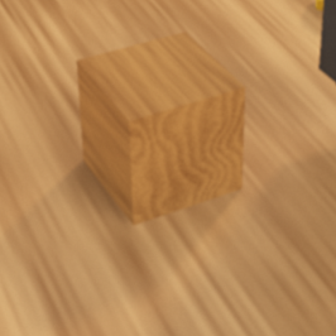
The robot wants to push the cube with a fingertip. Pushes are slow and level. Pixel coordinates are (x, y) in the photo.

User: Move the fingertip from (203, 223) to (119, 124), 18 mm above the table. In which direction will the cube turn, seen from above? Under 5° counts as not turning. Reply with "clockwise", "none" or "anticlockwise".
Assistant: clockwise
